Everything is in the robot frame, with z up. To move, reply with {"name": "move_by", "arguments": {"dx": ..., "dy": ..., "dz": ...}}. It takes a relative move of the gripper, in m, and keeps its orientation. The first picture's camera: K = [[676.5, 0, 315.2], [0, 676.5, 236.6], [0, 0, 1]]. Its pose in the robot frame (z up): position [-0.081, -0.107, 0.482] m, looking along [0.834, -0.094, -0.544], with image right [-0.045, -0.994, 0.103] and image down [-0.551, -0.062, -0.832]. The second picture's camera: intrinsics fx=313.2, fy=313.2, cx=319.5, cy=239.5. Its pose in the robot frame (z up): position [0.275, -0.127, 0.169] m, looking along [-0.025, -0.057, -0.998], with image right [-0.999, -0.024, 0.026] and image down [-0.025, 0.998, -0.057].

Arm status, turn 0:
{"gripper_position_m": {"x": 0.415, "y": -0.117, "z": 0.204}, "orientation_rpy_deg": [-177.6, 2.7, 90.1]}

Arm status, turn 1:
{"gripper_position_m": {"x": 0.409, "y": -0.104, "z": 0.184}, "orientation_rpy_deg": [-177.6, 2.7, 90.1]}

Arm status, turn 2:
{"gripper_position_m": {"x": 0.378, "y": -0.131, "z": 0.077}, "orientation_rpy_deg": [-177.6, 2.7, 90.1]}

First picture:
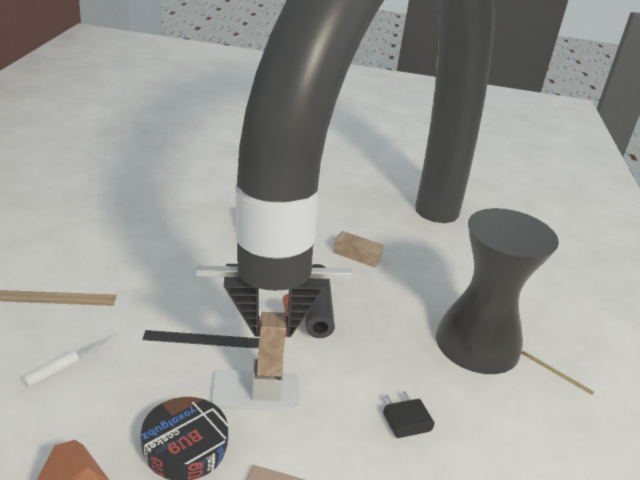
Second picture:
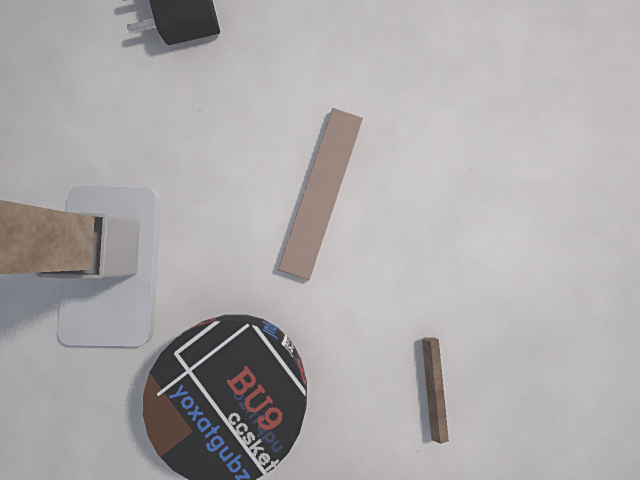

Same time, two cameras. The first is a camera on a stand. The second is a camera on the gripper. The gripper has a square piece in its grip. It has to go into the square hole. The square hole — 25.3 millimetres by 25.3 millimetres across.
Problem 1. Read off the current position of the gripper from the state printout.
{"x": 0.378, "y": -0.131, "z": 0.077}
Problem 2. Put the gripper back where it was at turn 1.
{"name": "move_by", "arguments": {"dx": 0.031, "dy": 0.027, "dz": 0.107}}
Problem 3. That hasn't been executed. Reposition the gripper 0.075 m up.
{"name": "move_by", "arguments": {"dx": 0.000, "dy": 0.000, "dz": 0.075}}
